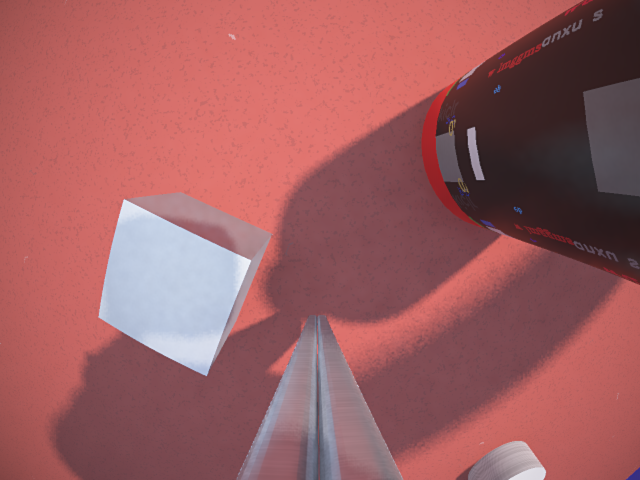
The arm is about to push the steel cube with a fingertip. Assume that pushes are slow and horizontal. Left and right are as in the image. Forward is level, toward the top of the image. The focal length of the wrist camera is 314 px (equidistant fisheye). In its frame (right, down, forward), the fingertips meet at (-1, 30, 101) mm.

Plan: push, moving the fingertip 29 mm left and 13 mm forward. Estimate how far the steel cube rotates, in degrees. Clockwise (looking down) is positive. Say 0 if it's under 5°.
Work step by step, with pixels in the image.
The push goes from (317, 330) to (227, 293).
In the image, it goes mostly left.
The center of mass is at (188, 273).
The push's line passes through the center of mass.
Pushing left, through the center of mass, slides it with almost no turn.
Answer: 0
